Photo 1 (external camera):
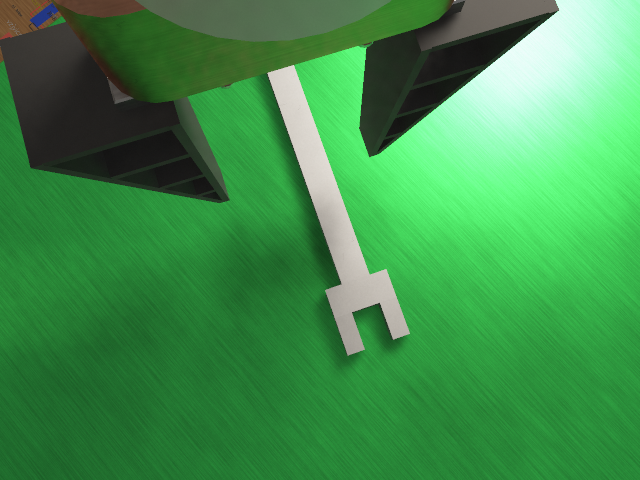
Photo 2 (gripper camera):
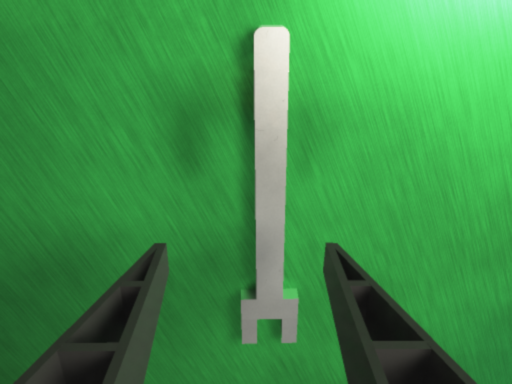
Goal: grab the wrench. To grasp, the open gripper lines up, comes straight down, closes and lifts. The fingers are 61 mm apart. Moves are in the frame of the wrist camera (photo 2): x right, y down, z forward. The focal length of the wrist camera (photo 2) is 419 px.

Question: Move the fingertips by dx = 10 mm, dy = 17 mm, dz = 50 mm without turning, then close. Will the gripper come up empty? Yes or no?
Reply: No

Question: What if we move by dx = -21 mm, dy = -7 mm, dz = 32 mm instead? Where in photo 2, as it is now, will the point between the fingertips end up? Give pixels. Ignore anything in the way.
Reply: (203, 230)

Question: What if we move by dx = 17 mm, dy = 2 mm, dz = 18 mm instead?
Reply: (286, 255)
